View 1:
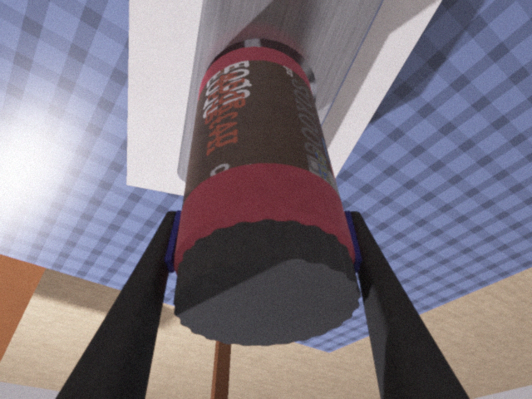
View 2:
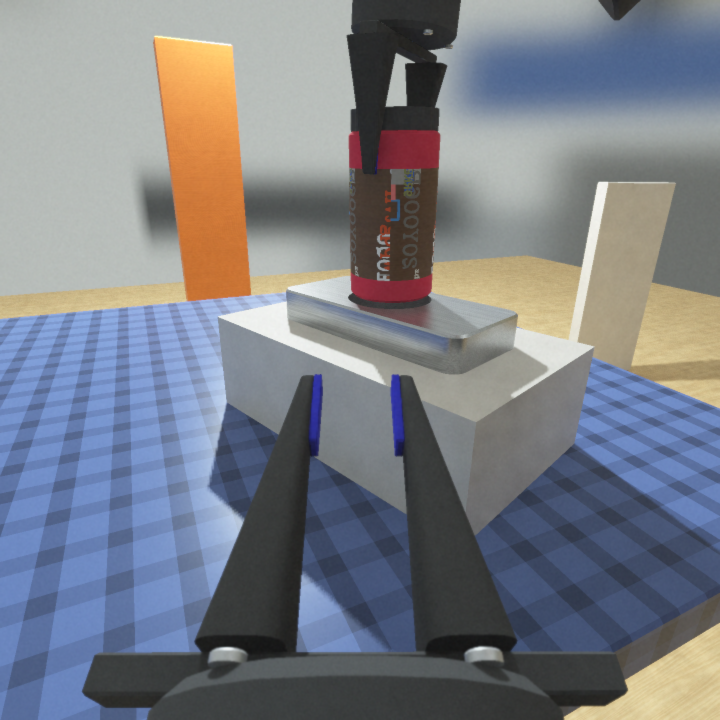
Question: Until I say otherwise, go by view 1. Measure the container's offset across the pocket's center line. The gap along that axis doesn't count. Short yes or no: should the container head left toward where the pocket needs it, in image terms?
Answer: No
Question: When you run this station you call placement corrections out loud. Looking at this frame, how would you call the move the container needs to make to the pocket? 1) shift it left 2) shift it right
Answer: 2
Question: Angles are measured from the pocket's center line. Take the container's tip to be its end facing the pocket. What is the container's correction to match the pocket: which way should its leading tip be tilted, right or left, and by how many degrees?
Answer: Right, 3 degrees
